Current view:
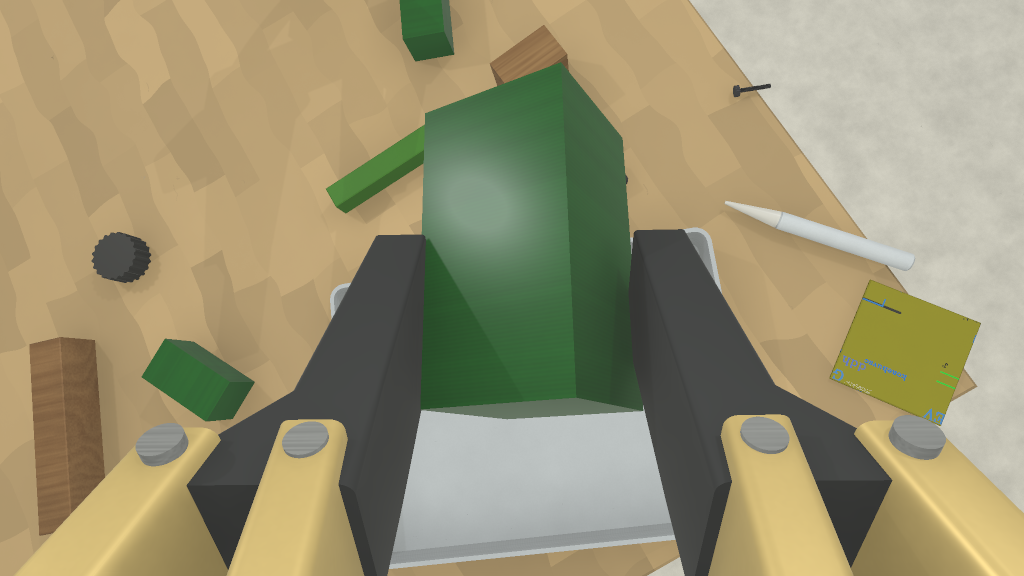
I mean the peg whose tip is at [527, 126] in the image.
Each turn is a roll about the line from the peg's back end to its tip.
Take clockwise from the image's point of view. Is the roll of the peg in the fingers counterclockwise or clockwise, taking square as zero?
Counterclockwise
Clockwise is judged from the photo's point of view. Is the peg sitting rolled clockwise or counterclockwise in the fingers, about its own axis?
Counterclockwise
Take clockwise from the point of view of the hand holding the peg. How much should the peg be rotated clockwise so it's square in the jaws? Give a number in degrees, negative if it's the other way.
29
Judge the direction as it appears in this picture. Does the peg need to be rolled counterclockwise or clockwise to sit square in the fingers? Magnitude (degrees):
Clockwise, 29 degrees
